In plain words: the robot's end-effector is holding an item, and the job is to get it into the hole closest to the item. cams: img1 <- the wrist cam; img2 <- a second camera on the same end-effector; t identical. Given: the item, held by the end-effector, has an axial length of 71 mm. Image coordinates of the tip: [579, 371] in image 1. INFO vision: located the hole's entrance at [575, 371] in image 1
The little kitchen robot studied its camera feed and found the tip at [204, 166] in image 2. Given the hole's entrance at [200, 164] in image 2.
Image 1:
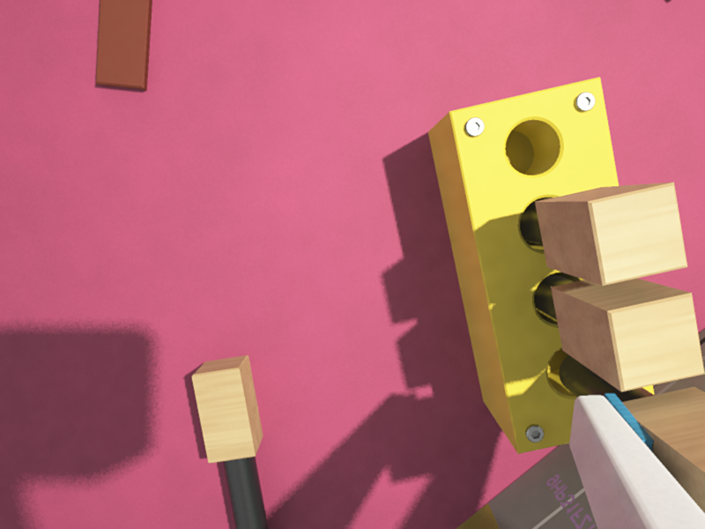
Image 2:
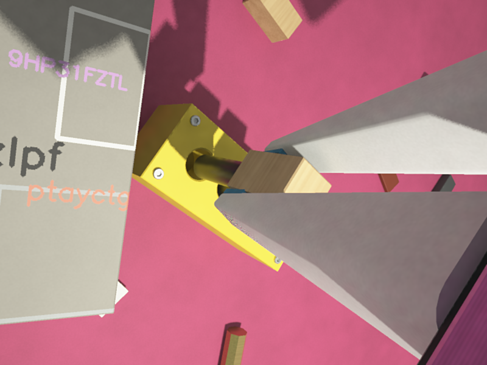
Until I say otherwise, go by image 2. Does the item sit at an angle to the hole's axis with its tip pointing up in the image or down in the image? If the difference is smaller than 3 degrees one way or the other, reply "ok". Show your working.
Tip at [204, 166]
50 mm back along its center line: [267, 182]
If it were straight, that would be at [267, 182]
The difference has a component of 0.2 px down in the image
At about 2.81 px/mm, that's 0.2 / 2.81 = 0.1 mm
Its tail end leans asin(0.1 / 50) = 0° that way
So: ok
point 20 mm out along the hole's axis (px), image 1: [607, 396]
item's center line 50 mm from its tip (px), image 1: [689, 454]
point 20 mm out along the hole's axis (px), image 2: [221, 169]
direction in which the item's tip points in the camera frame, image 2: [-0.53, -0.15, 0.83]
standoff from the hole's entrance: 2.7 mm
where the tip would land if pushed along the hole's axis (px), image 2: [201, 166]
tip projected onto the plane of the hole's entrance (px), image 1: [575, 368]
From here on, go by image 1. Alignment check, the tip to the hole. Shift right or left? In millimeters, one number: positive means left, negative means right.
0.0
